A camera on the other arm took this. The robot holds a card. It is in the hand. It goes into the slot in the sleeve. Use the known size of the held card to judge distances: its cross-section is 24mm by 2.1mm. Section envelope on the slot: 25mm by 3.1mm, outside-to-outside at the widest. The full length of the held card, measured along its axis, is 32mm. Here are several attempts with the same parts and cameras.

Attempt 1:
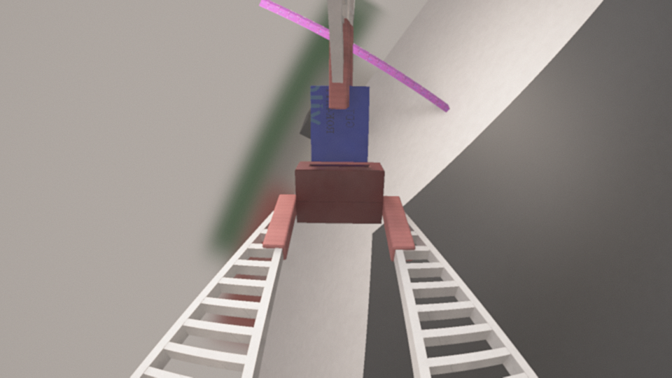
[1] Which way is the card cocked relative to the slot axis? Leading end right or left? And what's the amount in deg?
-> 0 degrees
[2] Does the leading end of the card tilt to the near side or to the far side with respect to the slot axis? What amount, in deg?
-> 0 degrees
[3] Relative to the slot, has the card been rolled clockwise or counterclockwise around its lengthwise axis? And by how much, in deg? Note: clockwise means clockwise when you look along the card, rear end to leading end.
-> 0 degrees
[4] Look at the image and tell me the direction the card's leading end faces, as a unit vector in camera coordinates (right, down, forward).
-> [-0.01, 0.95, 0.32]

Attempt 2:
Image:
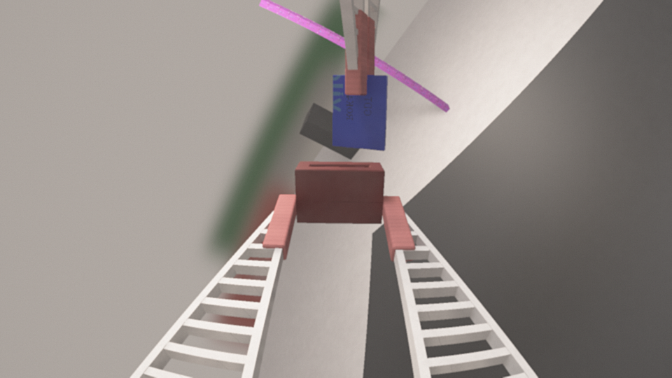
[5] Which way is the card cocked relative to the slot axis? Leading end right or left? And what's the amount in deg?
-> 0 degrees
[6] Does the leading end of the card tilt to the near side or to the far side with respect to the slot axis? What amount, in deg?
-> 2 degrees to the far side
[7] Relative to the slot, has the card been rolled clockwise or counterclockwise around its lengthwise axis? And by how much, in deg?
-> 23 degrees clockwise
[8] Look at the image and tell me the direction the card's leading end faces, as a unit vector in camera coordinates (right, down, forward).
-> [0.00, 0.94, 0.35]

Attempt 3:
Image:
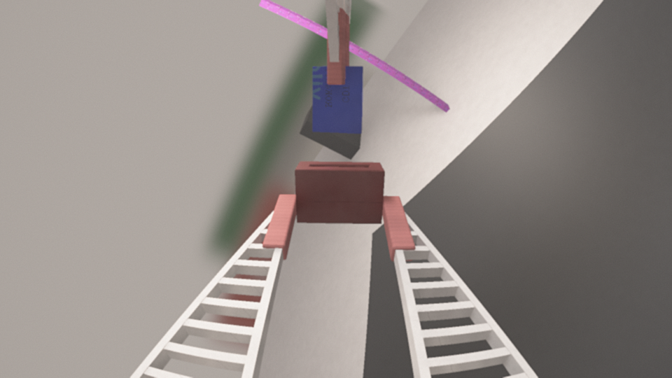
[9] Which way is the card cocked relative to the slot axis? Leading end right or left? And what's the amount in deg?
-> 0 degrees
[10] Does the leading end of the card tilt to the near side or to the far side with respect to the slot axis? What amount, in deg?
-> 0 degrees
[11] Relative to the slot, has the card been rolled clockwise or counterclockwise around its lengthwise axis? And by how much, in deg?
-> 11 degrees clockwise
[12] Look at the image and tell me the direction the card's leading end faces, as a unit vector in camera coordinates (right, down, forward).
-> [-0.01, 0.95, 0.32]

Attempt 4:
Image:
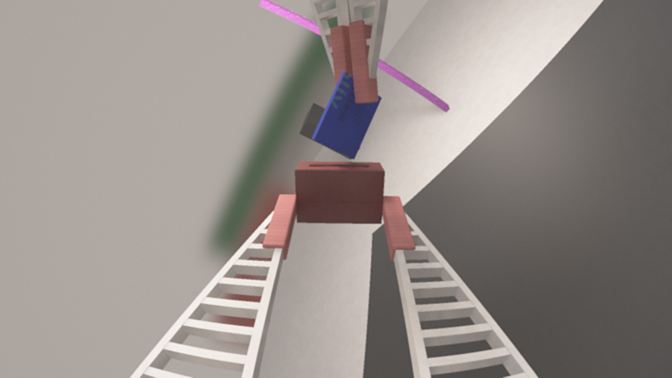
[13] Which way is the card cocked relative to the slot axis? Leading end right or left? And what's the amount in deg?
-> 24 degrees left
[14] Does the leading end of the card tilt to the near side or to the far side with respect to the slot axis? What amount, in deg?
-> 14 degrees to the near side
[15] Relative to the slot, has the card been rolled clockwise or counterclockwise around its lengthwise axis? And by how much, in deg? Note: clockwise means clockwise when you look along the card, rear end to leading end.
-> 36 degrees counterclockwise
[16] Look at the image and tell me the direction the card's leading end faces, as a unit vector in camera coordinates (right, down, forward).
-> [-0.41, 0.91, 0.08]

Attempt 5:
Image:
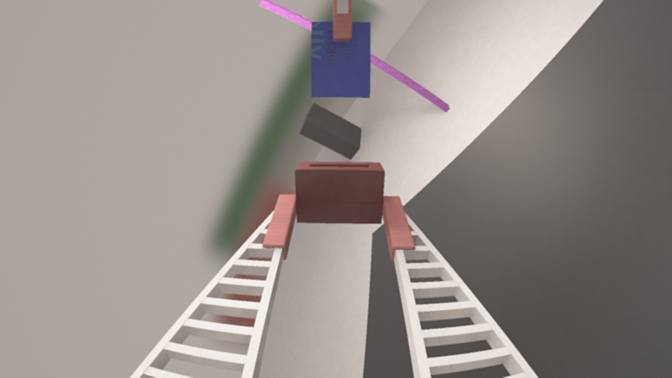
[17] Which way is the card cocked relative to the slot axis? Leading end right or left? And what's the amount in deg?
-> 0 degrees
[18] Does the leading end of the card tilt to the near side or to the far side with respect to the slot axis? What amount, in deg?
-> 0 degrees
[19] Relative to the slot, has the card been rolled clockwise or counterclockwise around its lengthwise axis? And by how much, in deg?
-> 0 degrees
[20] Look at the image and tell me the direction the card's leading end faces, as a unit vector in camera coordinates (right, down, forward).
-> [-0.01, 0.95, 0.32]

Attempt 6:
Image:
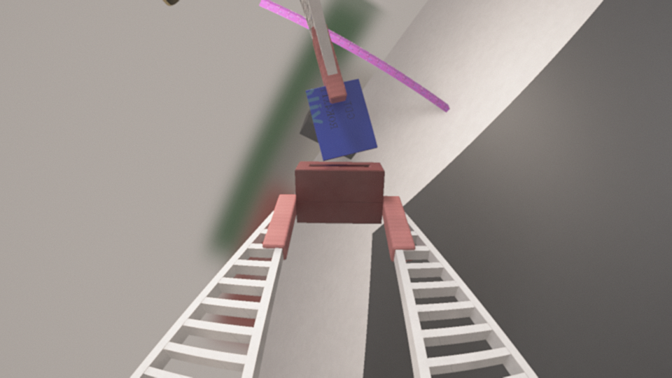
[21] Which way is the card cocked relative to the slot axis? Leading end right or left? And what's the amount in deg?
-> 15 degrees right
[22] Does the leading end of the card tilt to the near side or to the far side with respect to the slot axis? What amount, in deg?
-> 17 degrees to the near side
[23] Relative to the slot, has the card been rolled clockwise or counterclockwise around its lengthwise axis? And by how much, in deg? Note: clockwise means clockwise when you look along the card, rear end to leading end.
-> 4 degrees counterclockwise
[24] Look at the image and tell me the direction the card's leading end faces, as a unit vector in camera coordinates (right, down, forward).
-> [0.25, 0.97, 0.01]
